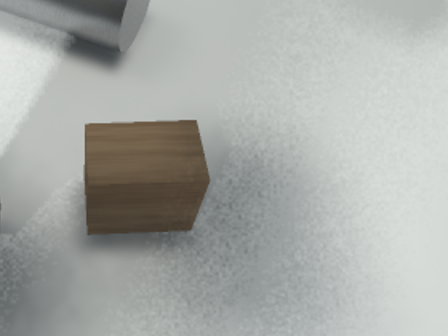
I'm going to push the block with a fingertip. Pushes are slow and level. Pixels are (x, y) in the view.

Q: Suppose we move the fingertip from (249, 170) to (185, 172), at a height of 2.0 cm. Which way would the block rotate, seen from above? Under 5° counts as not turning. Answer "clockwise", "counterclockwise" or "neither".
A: neither
